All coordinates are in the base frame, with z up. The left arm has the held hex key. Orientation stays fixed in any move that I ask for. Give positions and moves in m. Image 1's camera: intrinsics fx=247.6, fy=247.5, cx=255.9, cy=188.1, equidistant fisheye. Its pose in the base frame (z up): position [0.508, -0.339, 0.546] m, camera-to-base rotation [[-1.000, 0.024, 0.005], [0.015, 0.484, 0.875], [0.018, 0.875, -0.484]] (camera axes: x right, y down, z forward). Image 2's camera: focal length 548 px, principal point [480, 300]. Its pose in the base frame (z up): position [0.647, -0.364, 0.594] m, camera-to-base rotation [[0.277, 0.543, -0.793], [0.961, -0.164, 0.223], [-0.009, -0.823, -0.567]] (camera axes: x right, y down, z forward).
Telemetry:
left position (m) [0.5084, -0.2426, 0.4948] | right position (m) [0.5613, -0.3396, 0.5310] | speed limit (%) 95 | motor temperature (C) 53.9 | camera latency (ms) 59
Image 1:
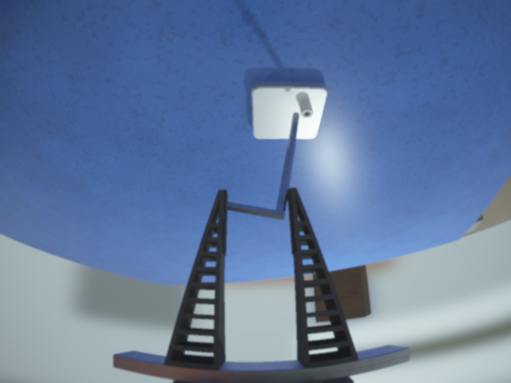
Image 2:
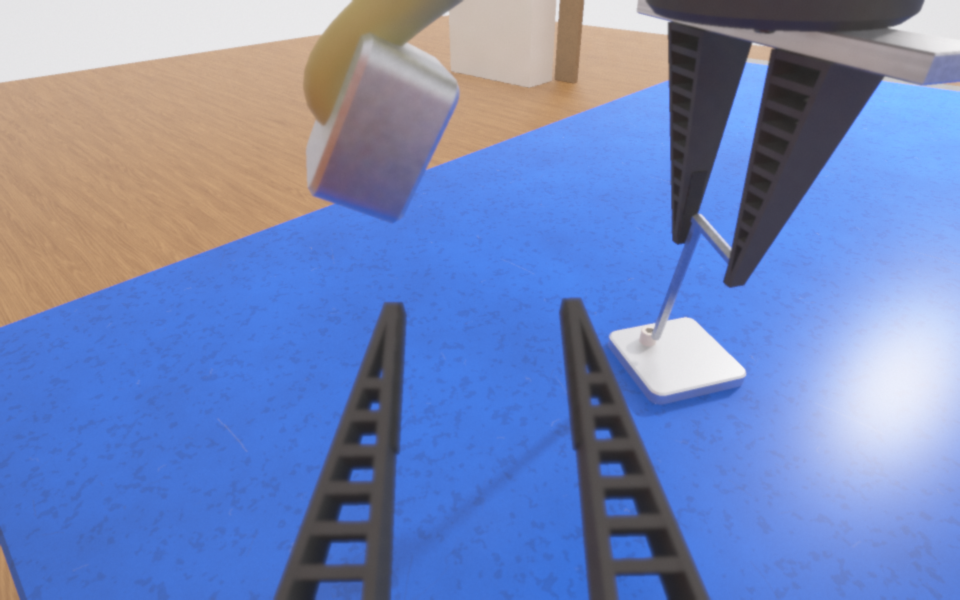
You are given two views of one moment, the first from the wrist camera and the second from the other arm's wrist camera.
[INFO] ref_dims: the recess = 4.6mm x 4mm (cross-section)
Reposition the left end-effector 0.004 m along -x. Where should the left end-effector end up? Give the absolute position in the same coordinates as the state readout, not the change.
[0.5044, -0.2426, 0.4948]
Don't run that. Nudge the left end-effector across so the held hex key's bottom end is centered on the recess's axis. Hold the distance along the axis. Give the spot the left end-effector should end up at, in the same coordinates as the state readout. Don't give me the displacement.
[0.5012, -0.2408, 0.4948]
